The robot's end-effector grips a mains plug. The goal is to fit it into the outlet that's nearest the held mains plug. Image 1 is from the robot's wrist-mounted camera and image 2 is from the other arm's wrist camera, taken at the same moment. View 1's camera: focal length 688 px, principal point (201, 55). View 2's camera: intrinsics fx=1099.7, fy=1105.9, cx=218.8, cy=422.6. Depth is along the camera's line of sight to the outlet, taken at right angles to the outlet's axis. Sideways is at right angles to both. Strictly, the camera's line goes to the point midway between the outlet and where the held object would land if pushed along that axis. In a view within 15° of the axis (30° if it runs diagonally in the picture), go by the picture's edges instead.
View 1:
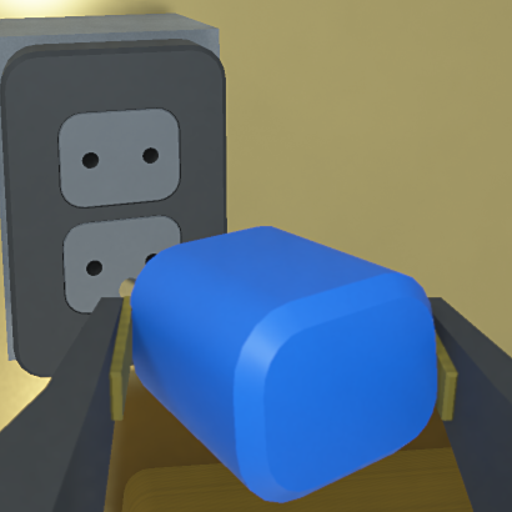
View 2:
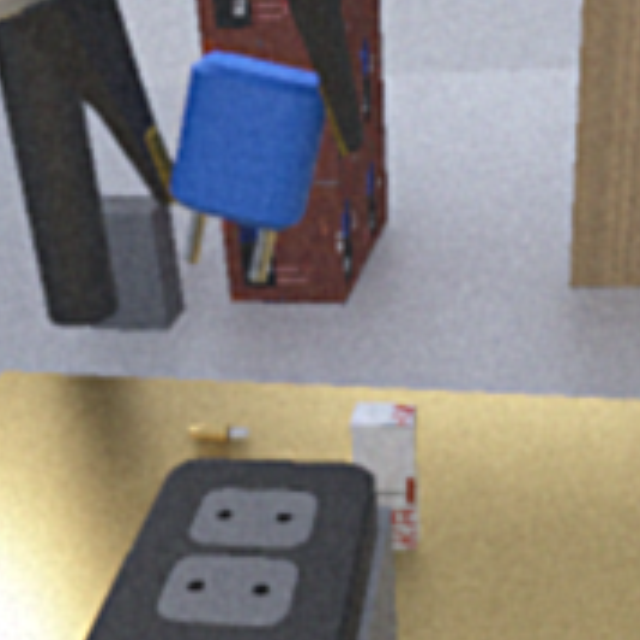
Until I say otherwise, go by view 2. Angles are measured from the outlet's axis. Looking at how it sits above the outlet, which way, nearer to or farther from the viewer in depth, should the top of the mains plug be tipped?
Toward the viewer

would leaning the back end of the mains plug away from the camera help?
no

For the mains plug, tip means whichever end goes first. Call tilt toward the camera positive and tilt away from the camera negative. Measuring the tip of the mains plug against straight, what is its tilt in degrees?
+2°

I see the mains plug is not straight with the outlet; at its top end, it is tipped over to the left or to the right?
It is tipped to the right.

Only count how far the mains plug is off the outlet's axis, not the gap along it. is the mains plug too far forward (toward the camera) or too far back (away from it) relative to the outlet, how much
too far forward, 1.6 mm

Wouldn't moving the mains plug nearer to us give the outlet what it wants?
No
